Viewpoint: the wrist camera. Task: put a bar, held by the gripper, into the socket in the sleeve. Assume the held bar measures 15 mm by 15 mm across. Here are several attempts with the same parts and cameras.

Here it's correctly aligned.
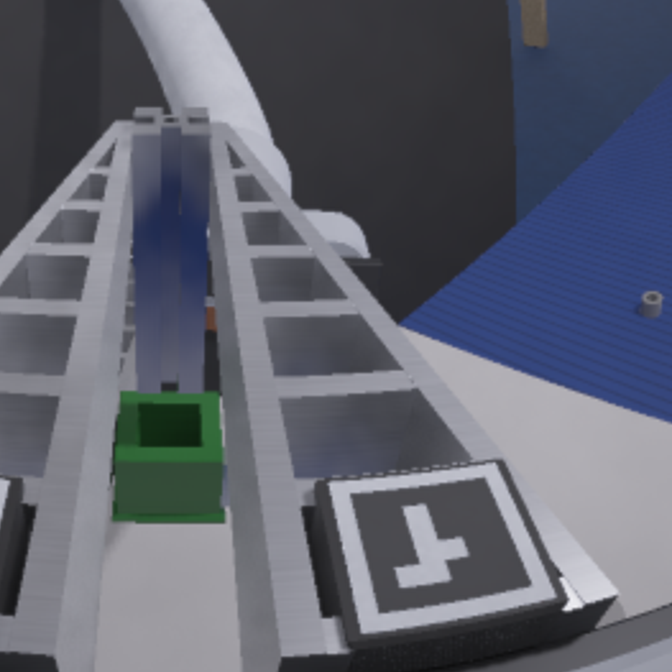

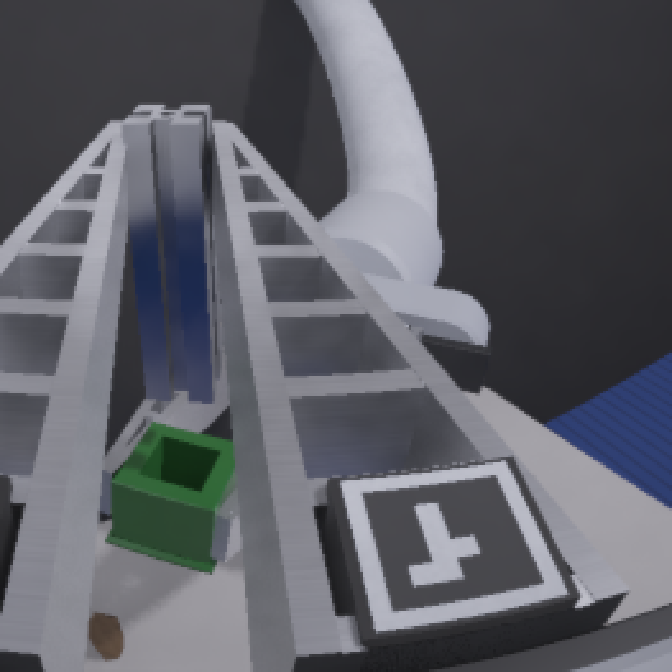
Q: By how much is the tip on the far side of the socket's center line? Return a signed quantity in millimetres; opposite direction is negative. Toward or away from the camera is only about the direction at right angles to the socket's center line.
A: 0

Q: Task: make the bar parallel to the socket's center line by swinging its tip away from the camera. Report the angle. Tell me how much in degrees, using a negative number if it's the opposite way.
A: +2

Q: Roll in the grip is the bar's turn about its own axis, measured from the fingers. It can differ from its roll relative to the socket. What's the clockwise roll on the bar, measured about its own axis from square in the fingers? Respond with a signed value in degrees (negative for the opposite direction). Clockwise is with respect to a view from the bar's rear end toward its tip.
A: +11

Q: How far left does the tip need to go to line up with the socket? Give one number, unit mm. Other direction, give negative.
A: 0

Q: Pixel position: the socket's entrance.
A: [180, 462]

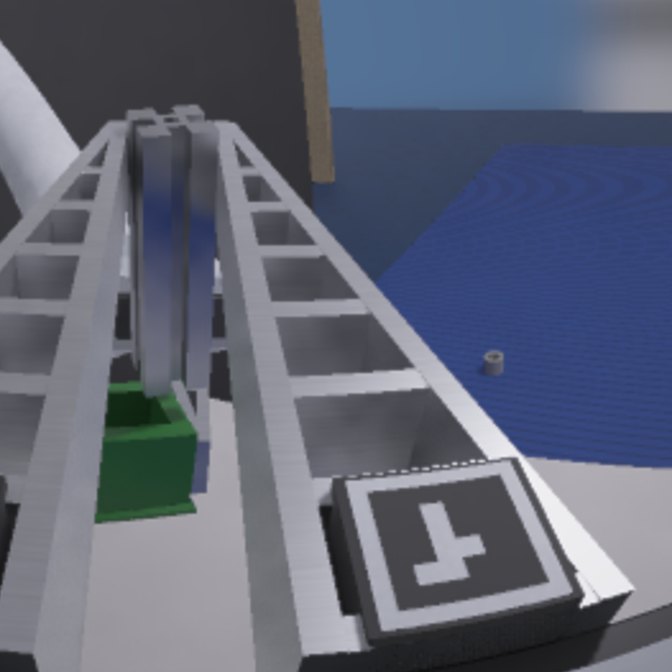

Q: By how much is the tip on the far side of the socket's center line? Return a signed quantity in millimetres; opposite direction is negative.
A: +4

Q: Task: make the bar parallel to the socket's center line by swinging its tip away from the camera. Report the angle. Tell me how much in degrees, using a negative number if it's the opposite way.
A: -13

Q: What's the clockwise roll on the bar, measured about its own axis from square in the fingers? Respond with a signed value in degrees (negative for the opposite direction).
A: -15

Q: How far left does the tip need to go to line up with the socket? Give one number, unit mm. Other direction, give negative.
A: +9

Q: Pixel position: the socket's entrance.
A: [128, 408]

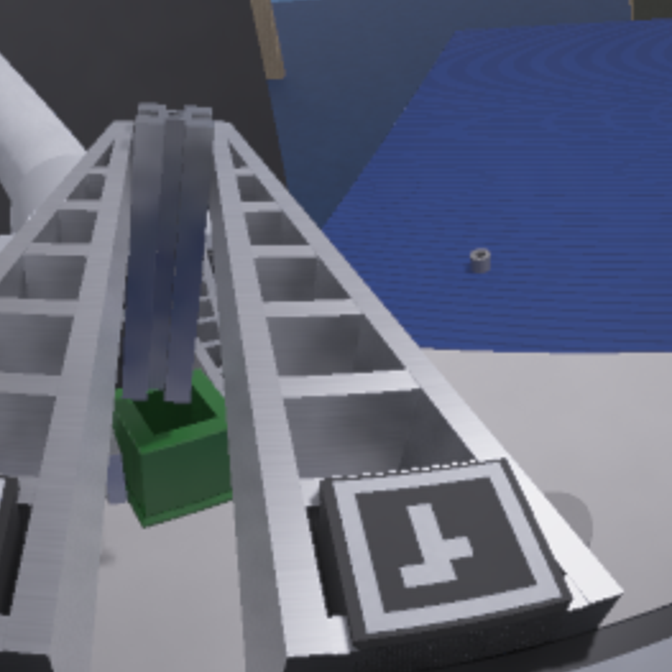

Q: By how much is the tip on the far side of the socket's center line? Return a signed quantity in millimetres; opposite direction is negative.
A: -2

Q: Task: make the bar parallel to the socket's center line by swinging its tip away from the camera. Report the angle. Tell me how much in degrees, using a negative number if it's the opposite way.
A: -1

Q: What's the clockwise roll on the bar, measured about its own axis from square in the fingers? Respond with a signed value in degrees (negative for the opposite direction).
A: 0

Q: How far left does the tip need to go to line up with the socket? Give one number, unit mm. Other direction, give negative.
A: -4

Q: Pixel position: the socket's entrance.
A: [173, 407]

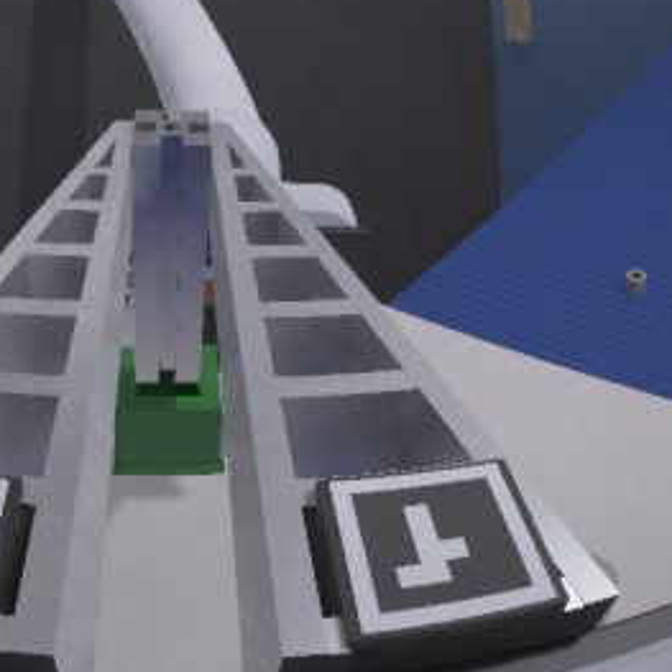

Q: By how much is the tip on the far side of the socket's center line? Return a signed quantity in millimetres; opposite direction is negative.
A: -5

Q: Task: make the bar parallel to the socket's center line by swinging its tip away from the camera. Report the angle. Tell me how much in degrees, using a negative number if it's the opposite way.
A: -6

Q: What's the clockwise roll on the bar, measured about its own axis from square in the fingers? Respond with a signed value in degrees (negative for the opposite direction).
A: 0

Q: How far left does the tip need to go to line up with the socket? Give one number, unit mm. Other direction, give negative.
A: 0

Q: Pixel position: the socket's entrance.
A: [168, 375]

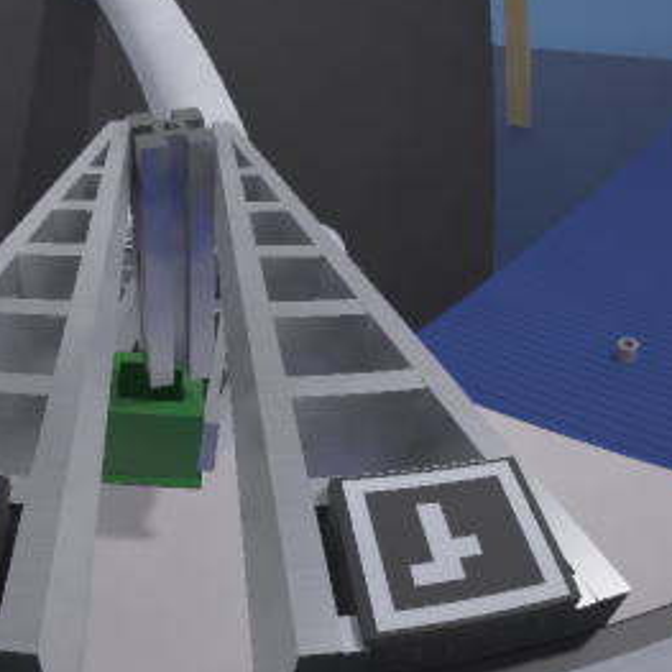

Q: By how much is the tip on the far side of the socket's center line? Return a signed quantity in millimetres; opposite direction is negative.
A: -1

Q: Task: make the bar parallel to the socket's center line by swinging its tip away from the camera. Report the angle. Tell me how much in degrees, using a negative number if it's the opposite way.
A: -11

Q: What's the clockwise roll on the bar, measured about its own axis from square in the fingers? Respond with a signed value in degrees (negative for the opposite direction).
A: -13

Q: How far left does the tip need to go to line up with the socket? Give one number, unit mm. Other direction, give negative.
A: +5

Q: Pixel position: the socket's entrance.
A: [150, 381]

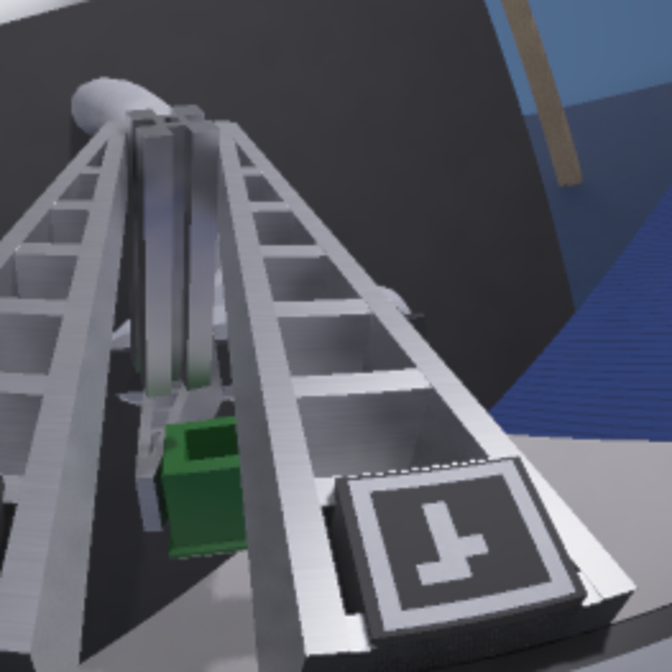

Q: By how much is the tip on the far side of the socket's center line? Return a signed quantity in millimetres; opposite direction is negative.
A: +6

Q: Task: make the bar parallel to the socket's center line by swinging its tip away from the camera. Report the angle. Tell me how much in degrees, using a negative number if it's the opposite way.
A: -18

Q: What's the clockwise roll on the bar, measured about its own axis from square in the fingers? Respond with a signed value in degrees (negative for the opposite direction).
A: -17

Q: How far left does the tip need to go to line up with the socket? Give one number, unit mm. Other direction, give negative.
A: -9

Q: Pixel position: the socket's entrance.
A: [217, 441]

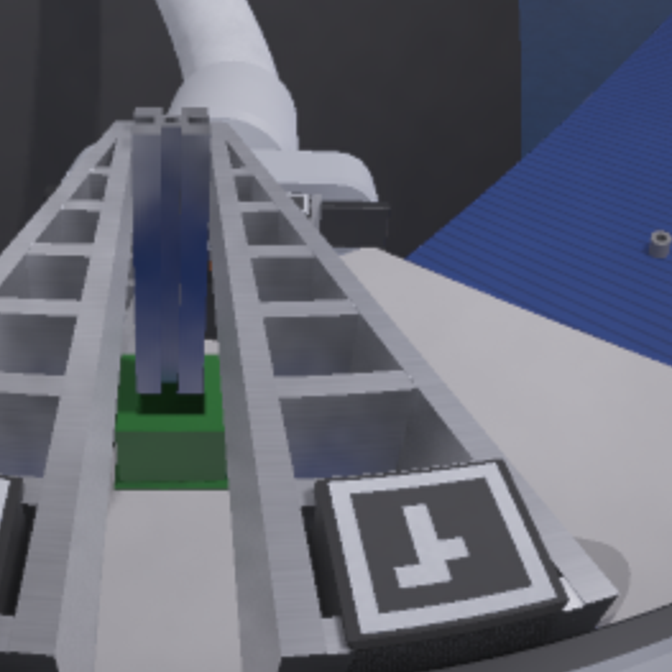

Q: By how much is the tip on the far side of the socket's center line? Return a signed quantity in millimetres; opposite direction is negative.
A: 0

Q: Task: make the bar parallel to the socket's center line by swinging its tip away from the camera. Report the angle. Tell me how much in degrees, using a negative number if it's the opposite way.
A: +6

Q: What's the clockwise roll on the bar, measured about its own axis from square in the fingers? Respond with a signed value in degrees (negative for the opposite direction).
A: 0

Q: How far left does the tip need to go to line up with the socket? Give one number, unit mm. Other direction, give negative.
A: 0

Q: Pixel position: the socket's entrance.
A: [171, 390]
